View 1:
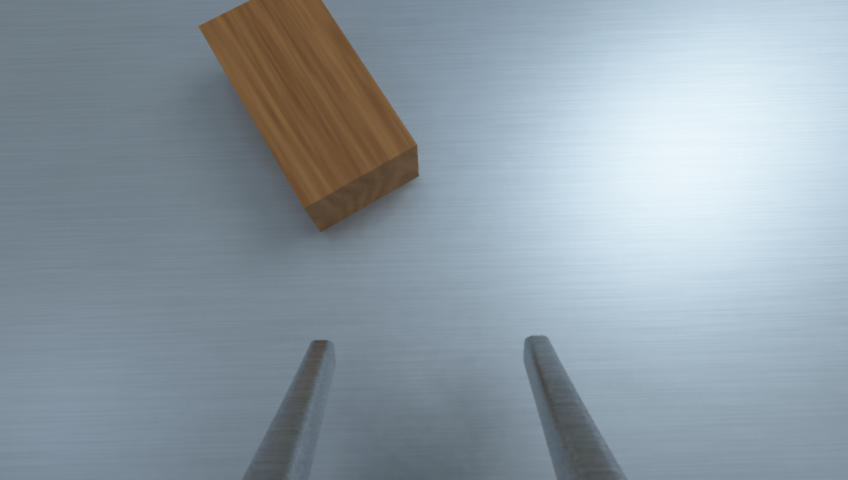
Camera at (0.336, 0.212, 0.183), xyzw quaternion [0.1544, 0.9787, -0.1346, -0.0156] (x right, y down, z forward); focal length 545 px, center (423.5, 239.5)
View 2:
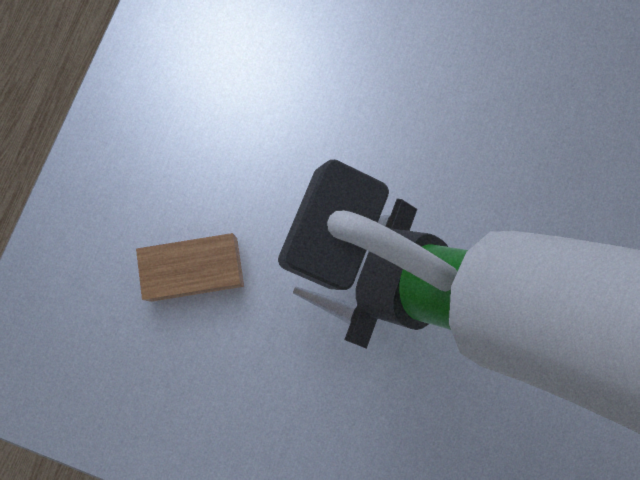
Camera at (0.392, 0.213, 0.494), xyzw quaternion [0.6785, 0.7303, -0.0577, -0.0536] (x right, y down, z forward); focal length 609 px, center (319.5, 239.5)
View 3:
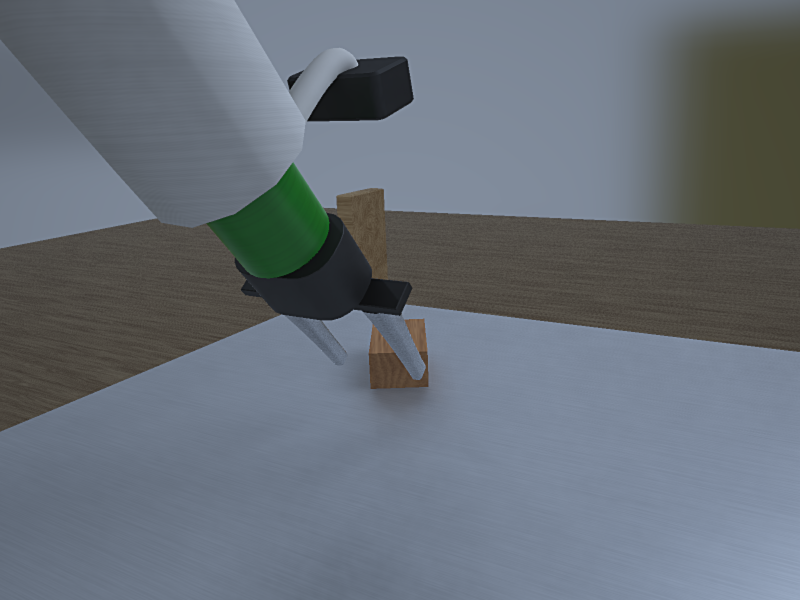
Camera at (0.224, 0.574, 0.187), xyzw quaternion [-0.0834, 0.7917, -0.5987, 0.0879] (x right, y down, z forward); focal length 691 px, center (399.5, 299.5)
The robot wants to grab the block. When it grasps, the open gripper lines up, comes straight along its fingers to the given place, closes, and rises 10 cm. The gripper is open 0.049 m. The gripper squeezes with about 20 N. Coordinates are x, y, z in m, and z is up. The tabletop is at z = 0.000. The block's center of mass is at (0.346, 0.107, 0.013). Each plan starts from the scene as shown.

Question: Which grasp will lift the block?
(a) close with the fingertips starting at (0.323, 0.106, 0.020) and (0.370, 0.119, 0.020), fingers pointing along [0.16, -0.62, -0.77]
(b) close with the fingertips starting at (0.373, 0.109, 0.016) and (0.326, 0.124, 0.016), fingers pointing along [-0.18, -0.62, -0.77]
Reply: (a)

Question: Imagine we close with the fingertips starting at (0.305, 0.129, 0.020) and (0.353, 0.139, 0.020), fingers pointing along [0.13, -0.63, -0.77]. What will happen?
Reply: A finger hits the block on the way in.

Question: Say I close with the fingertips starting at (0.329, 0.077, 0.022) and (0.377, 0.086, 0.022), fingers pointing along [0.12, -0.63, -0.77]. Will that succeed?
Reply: Yes

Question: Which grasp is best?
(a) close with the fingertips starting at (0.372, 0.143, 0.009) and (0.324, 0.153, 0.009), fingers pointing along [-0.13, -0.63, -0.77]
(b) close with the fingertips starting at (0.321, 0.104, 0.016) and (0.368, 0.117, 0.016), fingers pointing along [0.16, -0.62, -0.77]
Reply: (b)

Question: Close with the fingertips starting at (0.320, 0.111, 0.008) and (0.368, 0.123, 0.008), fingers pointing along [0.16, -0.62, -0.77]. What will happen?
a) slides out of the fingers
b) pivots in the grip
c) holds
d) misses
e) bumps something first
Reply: c

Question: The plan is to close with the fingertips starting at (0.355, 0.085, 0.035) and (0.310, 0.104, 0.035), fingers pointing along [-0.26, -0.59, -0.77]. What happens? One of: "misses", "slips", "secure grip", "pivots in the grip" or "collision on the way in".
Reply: misses

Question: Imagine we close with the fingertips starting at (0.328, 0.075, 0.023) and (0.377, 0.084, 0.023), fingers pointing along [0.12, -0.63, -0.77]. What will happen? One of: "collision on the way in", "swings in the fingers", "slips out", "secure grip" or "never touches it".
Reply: secure grip
